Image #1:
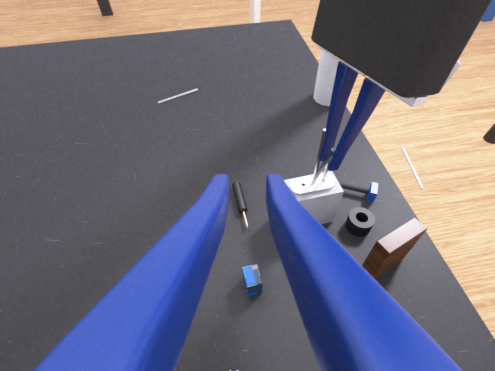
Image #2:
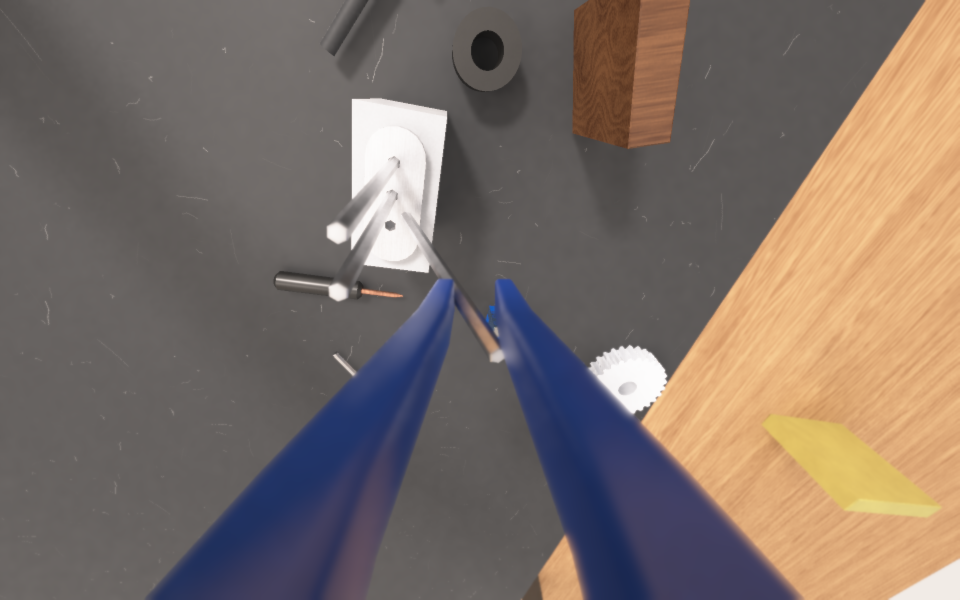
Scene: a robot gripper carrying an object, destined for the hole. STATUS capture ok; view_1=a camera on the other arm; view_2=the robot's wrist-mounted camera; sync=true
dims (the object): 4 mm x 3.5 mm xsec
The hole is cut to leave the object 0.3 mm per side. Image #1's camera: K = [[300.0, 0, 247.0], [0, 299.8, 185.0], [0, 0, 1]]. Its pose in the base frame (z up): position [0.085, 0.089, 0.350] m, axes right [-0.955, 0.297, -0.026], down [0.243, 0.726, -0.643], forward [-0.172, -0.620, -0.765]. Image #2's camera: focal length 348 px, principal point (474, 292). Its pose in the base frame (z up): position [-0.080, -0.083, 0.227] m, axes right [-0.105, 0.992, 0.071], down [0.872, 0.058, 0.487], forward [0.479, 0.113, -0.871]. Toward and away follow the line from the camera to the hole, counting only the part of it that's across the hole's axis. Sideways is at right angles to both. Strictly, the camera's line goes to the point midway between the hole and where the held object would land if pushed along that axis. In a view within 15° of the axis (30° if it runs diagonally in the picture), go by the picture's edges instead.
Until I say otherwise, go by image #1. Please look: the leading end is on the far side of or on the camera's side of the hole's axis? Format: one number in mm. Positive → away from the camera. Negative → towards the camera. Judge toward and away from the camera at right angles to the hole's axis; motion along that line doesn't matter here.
-2.1
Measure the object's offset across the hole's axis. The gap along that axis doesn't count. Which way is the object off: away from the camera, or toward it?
toward
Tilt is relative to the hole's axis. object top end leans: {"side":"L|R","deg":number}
{"side":"R","deg":8}
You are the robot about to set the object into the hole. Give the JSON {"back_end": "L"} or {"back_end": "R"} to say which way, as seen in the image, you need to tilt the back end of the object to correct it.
{"back_end": "L"}
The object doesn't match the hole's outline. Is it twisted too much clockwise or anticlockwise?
anticlockwise
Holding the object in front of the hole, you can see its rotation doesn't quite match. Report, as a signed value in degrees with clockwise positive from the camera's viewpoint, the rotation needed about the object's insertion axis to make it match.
+10 degrees
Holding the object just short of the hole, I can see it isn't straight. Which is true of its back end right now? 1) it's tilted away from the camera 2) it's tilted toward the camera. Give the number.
2
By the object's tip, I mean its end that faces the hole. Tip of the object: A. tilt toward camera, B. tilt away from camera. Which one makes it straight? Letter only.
A
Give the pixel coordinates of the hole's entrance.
(303, 184)
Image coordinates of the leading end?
(311, 184)
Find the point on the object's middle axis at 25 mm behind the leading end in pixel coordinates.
(317, 175)
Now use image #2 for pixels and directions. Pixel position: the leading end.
(405, 215)
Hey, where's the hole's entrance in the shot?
(390, 225)
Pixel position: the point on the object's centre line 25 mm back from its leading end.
(423, 242)
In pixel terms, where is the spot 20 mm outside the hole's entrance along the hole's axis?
(382, 244)
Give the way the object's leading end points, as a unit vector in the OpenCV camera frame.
[-0.38, -0.51, 0.77]
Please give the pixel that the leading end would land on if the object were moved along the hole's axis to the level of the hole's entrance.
(407, 211)
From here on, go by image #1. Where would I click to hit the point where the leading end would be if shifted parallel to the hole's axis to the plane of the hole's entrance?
(310, 187)
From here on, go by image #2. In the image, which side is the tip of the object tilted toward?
Left
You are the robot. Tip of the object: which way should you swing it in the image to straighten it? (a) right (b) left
a
